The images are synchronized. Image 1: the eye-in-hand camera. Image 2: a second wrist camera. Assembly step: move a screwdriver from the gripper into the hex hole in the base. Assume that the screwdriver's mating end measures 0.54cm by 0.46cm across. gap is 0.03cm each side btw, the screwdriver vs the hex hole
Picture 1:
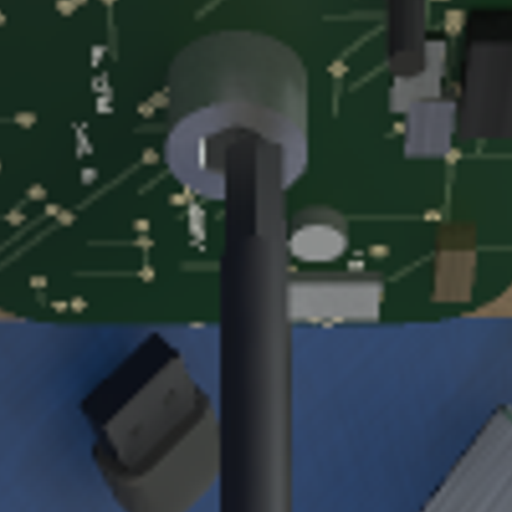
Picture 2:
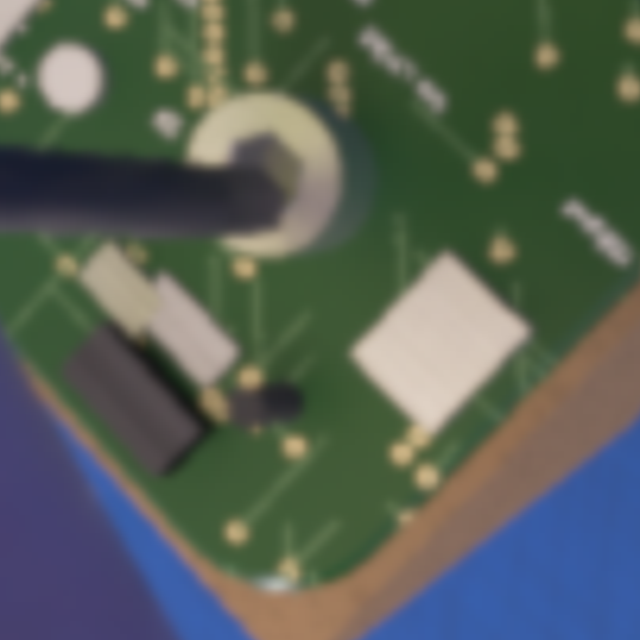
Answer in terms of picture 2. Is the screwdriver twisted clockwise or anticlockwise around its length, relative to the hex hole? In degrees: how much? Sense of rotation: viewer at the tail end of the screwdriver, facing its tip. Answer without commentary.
0°
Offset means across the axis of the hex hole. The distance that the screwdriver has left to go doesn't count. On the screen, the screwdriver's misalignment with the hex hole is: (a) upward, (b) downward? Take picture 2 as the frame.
(b) downward
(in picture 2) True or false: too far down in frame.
True
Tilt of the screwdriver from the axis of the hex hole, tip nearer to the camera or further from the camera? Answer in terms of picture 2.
nearer
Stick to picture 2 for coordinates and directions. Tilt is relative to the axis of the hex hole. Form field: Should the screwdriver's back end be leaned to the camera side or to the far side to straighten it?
The back end should be leaned 2° to the camera side.
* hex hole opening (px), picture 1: (236, 153)
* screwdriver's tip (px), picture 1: (255, 154)
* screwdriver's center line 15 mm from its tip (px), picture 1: (255, 311)
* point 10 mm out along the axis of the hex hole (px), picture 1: (236, 253)
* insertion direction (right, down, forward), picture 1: [0.00, -0.91, 0.42]
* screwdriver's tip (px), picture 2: (255, 203)
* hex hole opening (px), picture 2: (262, 174)
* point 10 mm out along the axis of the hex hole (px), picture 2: (206, 173)
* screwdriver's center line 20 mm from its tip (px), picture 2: (129, 195)
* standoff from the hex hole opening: 1.3 mm
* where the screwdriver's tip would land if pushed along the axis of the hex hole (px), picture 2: (262, 203)
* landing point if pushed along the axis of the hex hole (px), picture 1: (255, 141)
